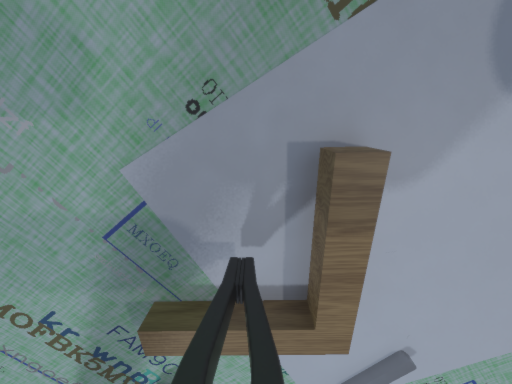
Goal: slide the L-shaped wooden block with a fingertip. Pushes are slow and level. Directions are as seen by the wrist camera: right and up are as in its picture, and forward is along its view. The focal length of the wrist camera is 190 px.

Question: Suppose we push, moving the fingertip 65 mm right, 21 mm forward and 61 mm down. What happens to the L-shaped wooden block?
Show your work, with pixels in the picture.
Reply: The push goes from [242, 266] to [328, 334].
In the picture, it goes mostly right.
The center of mass is at [282, 294]. Projected to the push's height, it's at [283, 298].
The push's line passes through the center of mass.
Pushing right, through the center of mass, slides it with almost no turn.
Answer: It slides along with almost no turn.

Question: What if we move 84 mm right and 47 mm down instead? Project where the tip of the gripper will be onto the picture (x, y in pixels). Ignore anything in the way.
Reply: [368, 337]

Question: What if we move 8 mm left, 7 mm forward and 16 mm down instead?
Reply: [230, 284]
